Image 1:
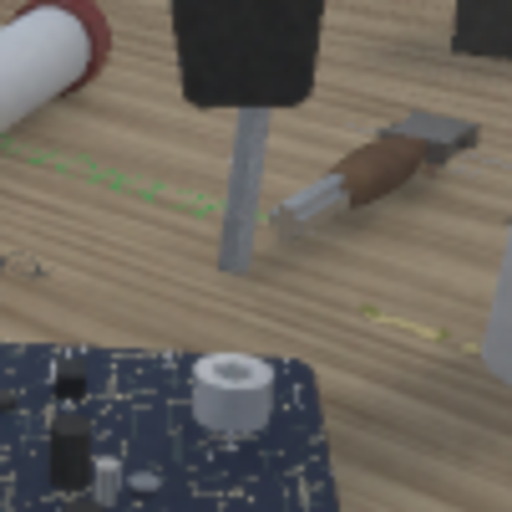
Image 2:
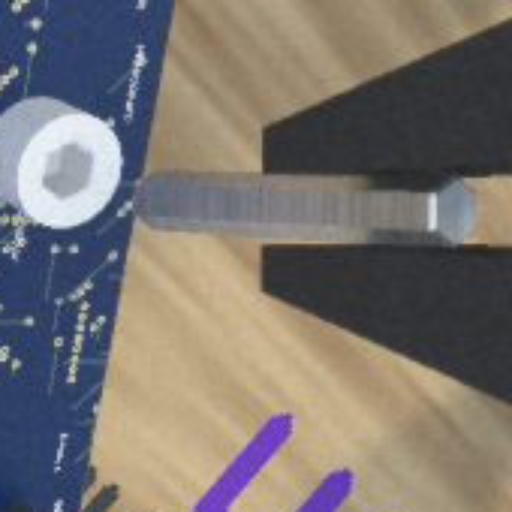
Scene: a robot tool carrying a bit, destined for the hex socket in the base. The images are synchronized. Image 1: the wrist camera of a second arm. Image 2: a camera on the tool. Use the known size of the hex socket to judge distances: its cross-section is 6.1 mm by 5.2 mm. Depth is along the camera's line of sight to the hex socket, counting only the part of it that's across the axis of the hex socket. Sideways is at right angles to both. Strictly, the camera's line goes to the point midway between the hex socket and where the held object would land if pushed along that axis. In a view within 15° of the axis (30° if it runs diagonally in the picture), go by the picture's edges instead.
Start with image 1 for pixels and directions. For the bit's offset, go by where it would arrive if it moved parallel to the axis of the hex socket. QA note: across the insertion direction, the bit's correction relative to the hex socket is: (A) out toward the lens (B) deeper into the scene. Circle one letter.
A
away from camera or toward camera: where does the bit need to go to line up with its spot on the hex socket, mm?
toward camera, 2 mm
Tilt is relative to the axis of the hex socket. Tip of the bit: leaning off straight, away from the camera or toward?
Toward
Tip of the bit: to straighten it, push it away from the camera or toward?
Away
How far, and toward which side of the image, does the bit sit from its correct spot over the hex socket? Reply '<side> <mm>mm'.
left 1mm
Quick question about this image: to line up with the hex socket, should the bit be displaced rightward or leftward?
It should be displaced rightward.
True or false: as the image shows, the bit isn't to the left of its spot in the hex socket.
False
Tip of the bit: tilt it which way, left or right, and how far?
4° to the right
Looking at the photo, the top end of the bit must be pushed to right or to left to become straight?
left
